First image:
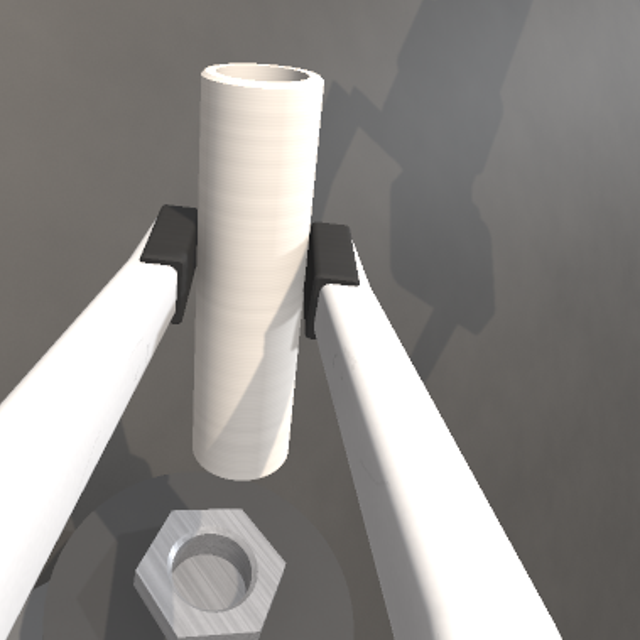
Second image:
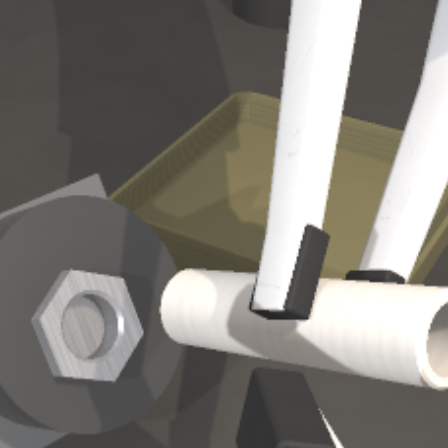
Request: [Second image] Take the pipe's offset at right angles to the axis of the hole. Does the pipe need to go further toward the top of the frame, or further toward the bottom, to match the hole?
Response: Further toward the bottom

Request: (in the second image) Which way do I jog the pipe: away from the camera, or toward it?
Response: toward

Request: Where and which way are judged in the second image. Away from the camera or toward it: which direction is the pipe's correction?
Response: Toward the camera.

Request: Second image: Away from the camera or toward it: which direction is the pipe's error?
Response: Away from the camera.

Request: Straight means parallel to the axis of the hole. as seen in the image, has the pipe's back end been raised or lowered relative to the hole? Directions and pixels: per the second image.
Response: it's been lowered.

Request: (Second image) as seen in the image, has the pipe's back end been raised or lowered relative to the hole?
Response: it's been lowered.

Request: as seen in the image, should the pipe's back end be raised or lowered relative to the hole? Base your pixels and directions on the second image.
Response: it should be raised.

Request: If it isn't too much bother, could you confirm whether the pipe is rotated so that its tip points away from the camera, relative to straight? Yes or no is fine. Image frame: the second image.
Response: No
